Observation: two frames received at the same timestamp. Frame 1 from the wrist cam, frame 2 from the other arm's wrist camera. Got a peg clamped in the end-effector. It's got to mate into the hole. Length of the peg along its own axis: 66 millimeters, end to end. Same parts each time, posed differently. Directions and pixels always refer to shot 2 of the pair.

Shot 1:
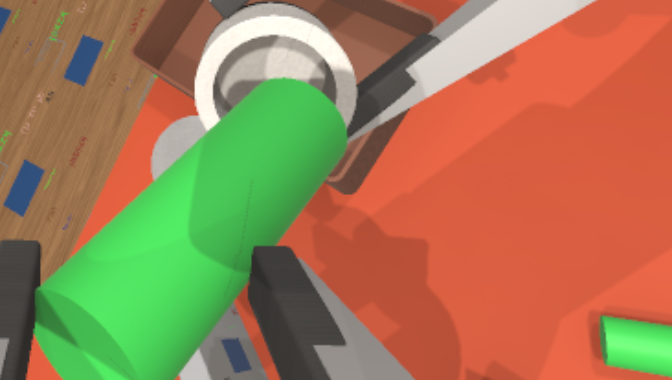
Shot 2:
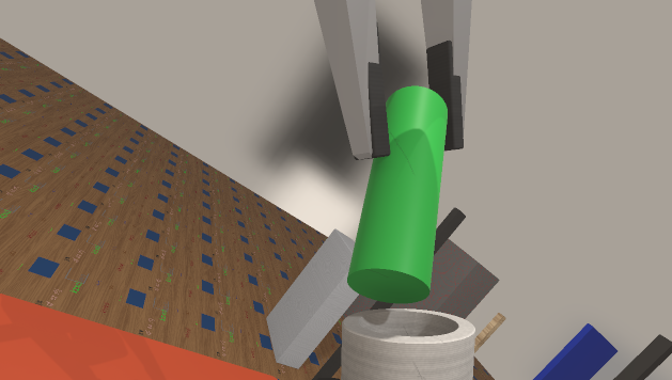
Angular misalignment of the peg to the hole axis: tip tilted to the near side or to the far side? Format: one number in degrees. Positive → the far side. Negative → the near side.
-32

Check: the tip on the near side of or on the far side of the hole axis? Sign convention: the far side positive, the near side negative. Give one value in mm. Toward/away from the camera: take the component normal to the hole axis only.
-0.7

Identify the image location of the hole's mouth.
(407, 322)

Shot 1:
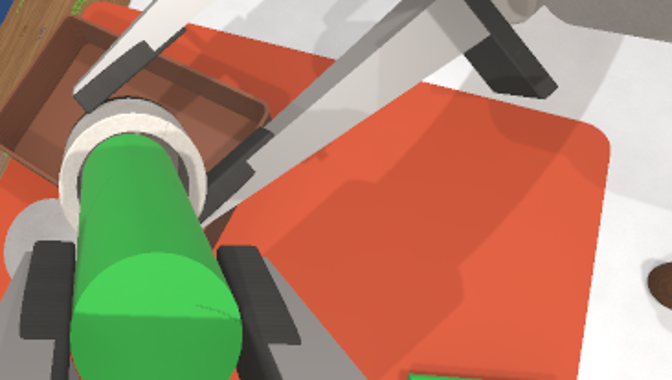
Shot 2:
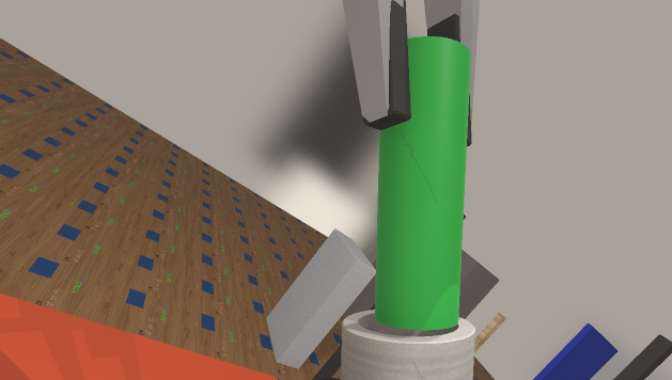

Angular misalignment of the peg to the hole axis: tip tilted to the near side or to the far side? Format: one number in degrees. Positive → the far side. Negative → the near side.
0

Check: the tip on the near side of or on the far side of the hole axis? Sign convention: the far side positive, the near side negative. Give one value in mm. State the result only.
-0.2

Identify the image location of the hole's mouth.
(407, 322)

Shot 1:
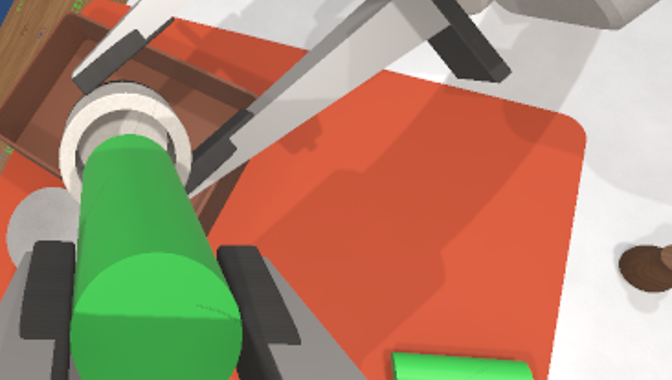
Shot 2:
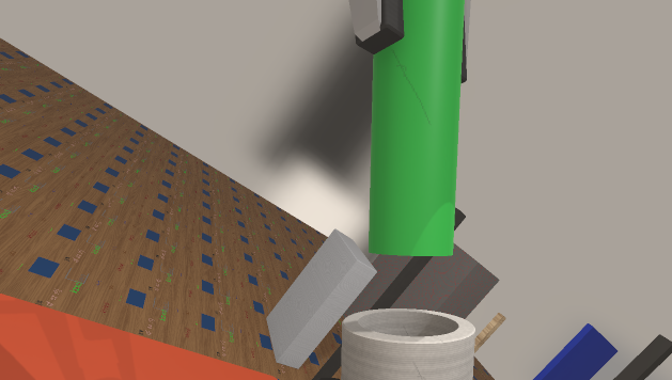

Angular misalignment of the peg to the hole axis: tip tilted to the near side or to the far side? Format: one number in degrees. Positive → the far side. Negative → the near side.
0

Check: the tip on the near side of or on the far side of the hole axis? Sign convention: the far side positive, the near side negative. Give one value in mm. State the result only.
0.0

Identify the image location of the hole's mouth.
(407, 322)

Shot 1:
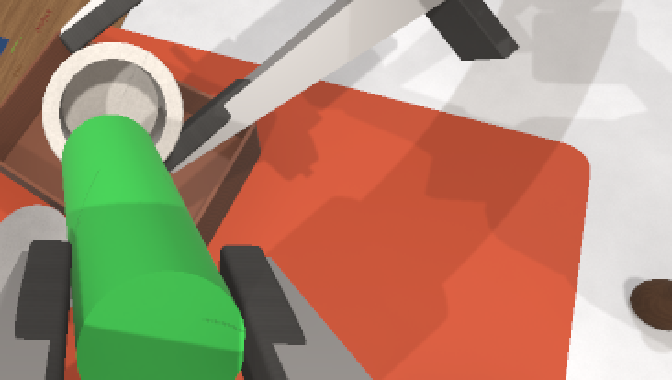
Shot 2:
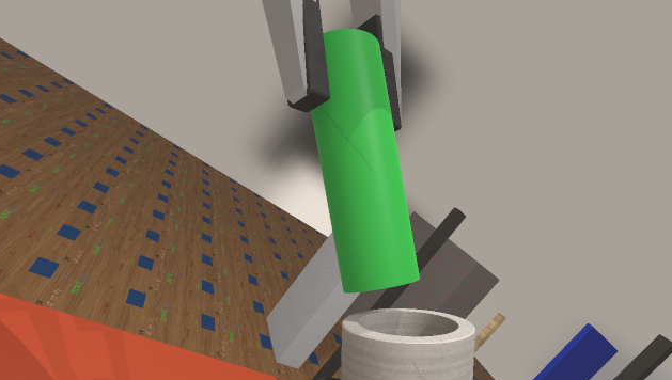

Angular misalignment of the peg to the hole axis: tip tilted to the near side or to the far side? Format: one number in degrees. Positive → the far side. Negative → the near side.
-3

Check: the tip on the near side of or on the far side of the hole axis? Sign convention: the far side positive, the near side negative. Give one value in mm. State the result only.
+6.7

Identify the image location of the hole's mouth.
(407, 322)

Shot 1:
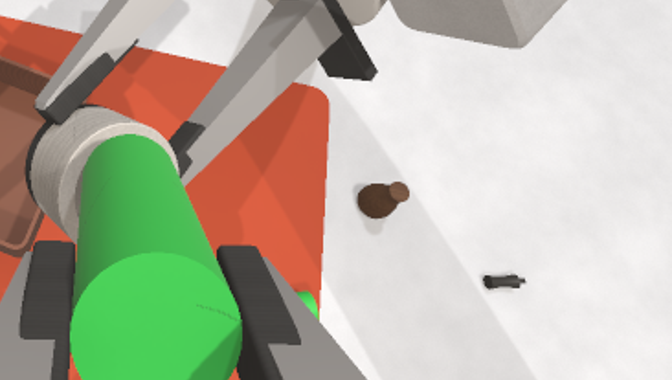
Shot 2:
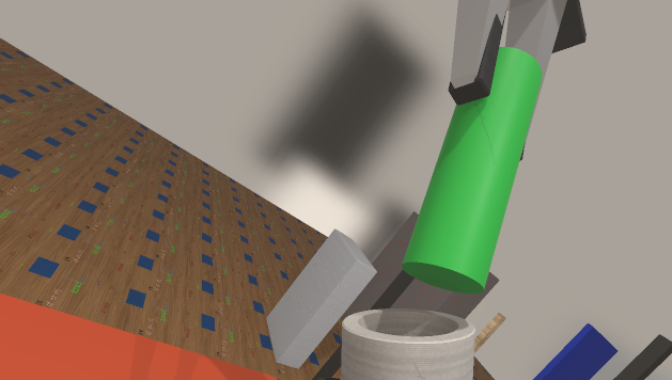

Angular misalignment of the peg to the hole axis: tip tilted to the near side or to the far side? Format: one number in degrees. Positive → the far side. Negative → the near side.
-21

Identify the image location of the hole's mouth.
(407, 322)

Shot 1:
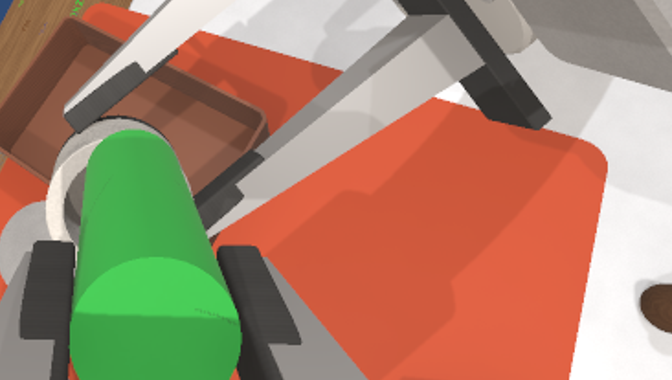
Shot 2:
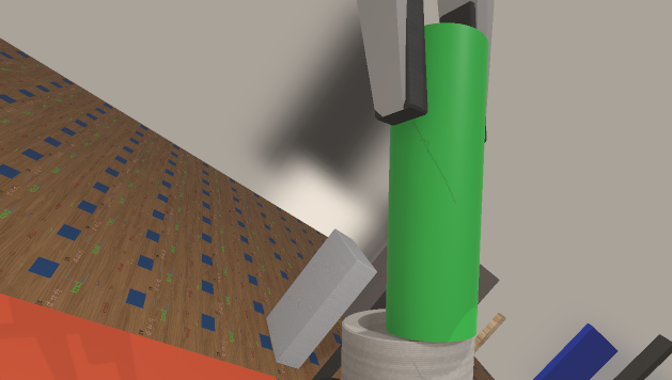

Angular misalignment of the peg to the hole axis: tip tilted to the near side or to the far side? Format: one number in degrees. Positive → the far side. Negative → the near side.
-1

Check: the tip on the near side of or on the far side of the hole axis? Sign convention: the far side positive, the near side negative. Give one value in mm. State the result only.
-7.1

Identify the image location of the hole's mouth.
(407, 322)
